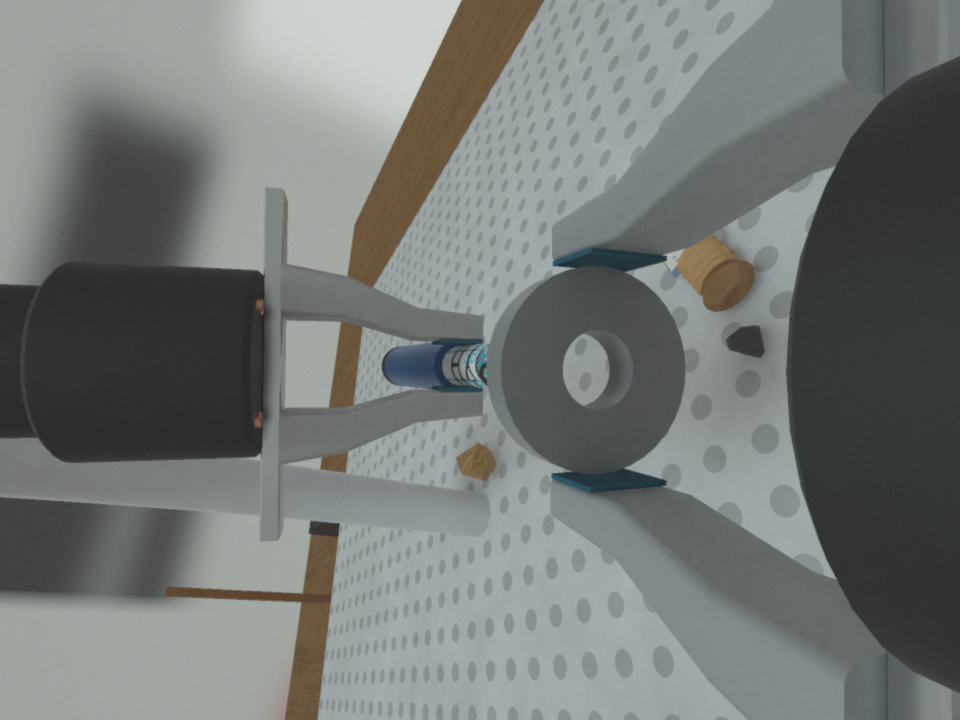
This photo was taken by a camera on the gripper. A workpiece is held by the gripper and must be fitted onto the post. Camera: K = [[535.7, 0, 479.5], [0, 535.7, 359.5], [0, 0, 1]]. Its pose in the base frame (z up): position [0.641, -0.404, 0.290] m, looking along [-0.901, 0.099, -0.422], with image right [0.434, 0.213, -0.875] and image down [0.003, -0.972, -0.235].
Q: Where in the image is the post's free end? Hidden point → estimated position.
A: (498, 365)
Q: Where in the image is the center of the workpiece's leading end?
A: (577, 369)
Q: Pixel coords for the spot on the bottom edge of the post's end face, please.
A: (498, 388)
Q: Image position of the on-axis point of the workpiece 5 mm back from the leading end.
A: (587, 369)
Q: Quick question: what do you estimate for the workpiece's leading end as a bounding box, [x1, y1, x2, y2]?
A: [486, 273, 658, 465]
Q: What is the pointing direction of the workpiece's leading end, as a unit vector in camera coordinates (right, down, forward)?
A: [-0.30, 0.01, 0.95]
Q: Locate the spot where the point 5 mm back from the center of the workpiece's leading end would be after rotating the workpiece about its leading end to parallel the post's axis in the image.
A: (589, 369)
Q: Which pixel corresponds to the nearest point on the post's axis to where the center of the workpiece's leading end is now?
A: (588, 365)
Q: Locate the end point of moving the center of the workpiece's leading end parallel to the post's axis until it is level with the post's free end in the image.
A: (489, 368)
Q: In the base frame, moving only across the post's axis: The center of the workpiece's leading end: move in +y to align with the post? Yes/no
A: Yes
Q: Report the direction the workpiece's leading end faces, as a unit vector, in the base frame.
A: [-0.99, 0.02, -0.14]
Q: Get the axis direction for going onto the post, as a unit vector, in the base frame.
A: [-1.00, 0.00, -0.06]
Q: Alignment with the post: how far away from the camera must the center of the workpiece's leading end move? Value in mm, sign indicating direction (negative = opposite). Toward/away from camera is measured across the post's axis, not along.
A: 3
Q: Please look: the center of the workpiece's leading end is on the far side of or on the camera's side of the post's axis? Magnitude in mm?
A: Camera's side, 3 mm
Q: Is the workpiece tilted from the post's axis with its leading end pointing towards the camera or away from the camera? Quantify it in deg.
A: Away, 4°
